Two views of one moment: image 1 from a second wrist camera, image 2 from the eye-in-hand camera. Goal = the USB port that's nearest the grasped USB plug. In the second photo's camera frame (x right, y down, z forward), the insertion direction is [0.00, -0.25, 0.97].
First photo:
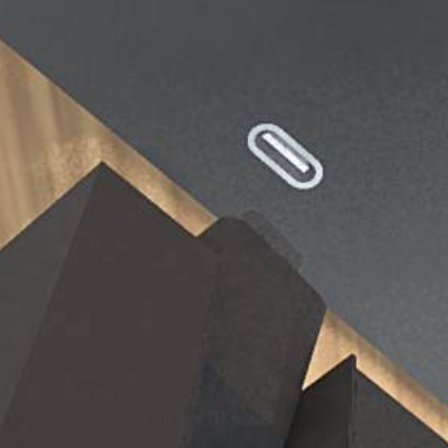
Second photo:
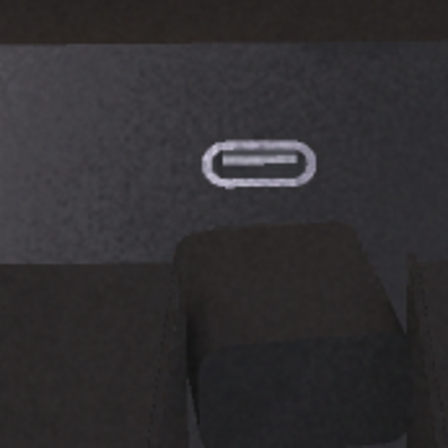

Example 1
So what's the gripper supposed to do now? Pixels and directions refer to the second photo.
Tilt the grasped USB plug's rear end 8.2° to the left and 5.7° further from the camera, pivoting on its tip. Move the grasped USB plug 0.9 mm further from the camera. Then push it straight in.
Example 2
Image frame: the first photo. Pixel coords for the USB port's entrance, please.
(285,156)
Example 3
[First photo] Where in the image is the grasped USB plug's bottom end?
(272,238)
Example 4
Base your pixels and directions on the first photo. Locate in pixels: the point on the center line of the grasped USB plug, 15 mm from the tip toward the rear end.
(236,327)
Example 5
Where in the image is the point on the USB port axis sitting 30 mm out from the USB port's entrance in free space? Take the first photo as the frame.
(270,328)
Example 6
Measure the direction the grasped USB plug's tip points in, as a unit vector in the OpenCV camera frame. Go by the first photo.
[0.14, -0.35, 0.93]
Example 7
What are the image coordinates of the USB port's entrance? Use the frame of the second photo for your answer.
(259,163)
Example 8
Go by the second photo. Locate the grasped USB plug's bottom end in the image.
(255,236)
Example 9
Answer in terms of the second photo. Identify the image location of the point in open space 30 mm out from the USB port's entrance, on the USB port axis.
(252,347)
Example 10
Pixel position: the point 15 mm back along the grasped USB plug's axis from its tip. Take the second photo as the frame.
(282,318)
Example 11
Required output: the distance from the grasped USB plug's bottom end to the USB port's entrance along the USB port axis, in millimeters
15.1
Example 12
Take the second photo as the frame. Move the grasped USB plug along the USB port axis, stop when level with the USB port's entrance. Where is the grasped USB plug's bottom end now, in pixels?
(258,154)
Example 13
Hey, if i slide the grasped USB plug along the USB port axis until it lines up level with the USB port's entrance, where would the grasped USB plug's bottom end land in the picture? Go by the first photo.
(280,161)
